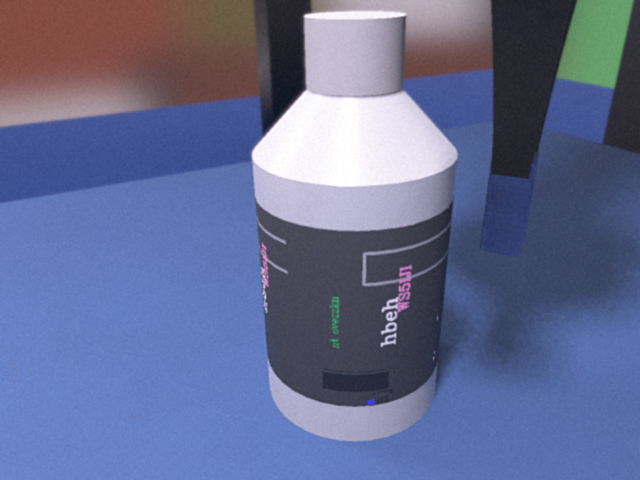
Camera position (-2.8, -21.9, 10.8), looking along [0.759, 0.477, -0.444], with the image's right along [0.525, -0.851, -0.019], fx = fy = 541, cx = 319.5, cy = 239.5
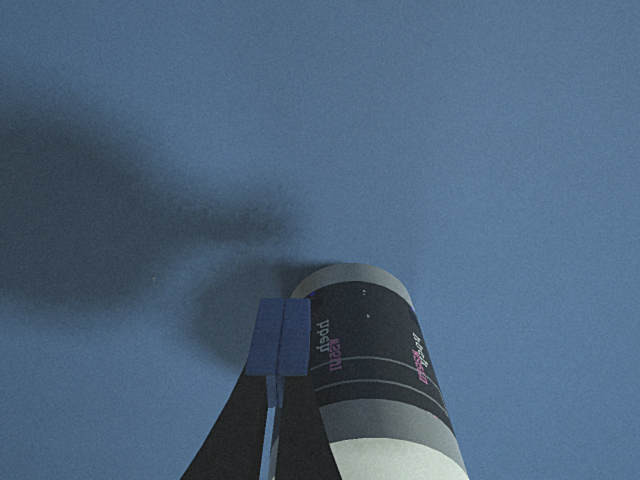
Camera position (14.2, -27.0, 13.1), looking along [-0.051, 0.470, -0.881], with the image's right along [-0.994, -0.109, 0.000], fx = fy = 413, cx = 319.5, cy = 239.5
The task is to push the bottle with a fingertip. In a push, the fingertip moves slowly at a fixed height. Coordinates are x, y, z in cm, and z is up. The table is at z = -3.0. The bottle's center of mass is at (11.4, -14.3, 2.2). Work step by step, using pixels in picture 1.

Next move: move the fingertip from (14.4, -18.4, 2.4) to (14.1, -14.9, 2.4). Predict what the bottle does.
Center of mass: (352, 255)
Path: (502, 243) to (403, 226)
The push is 5.4 cm up, and the edge of the base is 3.1 cm past the center of mass.
Tipping takes table friction over about 0.6, and most tables have less.
Answer: It slides along, and stays upright.
